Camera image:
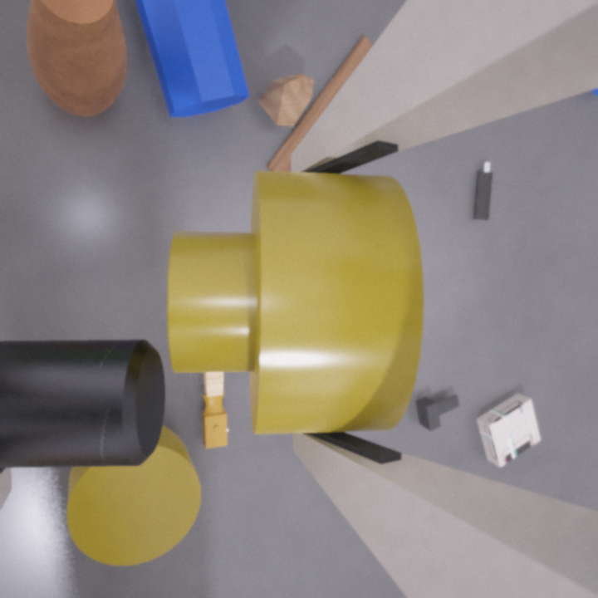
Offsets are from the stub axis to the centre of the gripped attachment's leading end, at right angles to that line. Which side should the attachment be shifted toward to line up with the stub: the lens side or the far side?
the lens side
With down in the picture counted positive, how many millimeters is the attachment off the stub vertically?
-20.8 mm
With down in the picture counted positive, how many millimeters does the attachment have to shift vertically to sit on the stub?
20.8 mm
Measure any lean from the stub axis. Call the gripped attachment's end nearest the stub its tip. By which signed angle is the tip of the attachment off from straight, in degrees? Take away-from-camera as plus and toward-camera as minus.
-7°
